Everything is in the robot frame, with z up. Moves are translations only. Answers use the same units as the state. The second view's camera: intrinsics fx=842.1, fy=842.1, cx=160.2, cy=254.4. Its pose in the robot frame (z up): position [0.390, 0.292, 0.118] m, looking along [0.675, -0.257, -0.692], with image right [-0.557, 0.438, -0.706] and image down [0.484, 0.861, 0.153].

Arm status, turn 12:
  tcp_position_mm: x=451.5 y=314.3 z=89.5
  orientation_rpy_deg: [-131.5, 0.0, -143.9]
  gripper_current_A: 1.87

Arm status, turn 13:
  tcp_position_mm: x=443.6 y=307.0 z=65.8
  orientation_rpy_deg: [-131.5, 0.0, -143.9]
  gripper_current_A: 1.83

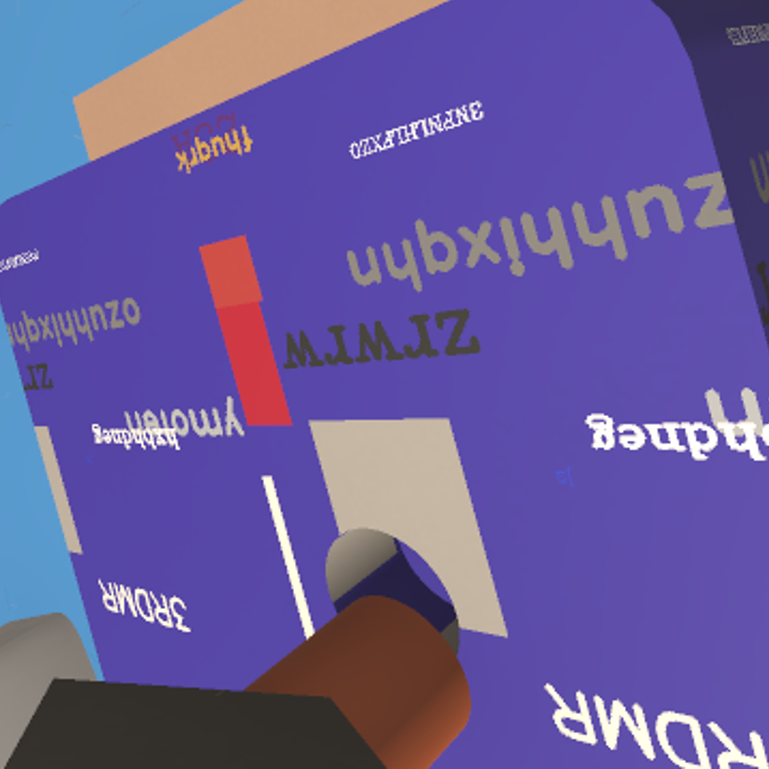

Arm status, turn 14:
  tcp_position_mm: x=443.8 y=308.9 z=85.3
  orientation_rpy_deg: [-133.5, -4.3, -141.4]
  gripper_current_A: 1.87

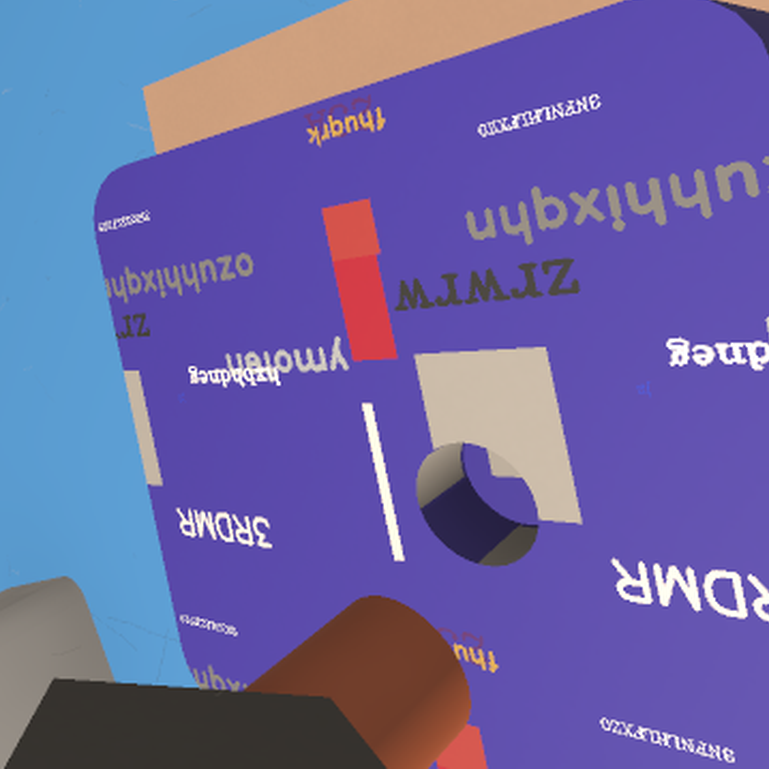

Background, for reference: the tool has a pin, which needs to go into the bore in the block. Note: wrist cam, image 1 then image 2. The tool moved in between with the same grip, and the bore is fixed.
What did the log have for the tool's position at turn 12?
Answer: x=451.5 y=314.3 z=89.5
